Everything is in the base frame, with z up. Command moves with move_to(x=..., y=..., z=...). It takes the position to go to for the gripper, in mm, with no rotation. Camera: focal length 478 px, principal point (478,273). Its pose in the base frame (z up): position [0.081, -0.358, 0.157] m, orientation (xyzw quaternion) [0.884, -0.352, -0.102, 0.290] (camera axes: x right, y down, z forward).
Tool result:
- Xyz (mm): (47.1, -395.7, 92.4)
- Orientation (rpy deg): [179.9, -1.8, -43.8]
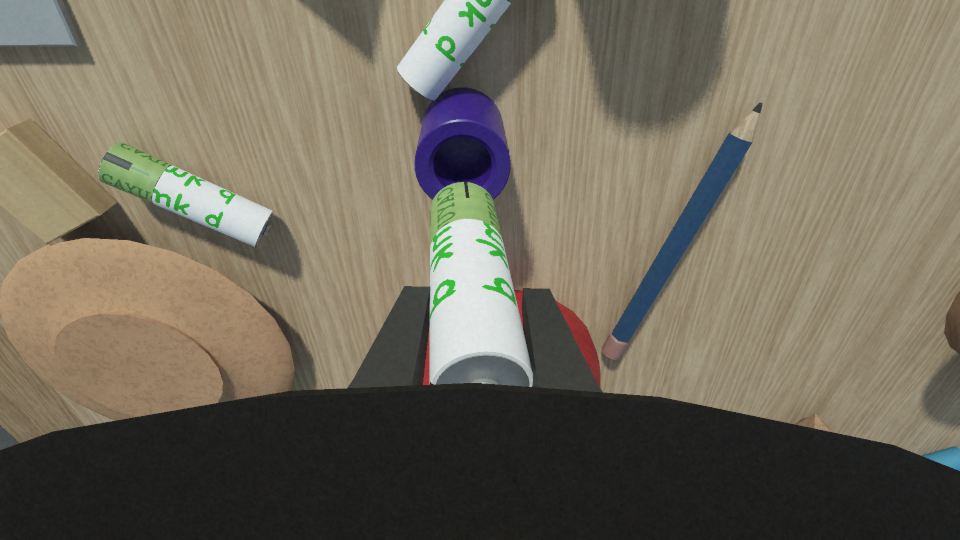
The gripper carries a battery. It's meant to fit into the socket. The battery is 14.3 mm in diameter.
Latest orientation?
[179.9, -1.8, -43.8]
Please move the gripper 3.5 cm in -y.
move_to(x=47.1, y=-430.7, z=92.4)
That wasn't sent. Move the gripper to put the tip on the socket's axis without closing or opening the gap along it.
move_to(x=44.5, y=-398.2, z=92.4)
